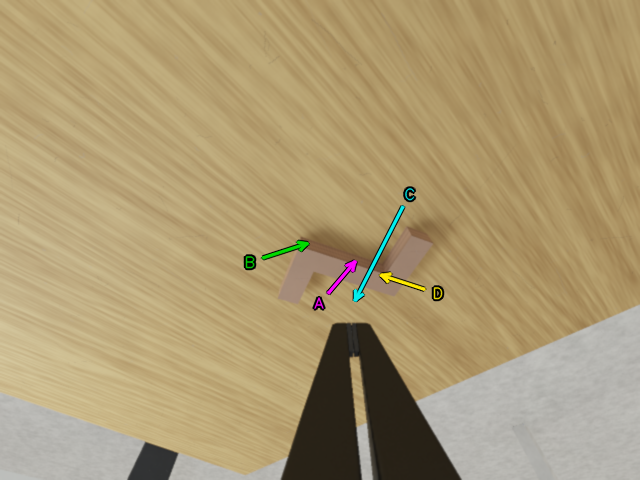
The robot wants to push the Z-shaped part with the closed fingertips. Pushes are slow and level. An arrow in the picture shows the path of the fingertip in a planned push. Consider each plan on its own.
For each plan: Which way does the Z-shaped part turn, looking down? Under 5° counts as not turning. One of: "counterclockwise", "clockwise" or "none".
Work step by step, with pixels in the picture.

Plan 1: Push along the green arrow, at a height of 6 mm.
Center of mass: (349, 267)
Path: (263, 257) to (307, 243)
Looking along the push, its line passes 30 mm left of the center of mass.
Pushing on the left turns it clockwise.
Answer: clockwise

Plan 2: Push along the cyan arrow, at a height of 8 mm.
Center of mass: (349, 267)
Path: (402, 207) to (355, 299)
Looking along the push, its line passes 15 mm left of the center of mass.
Pushing on the left turns it clockwise.
Answer: clockwise
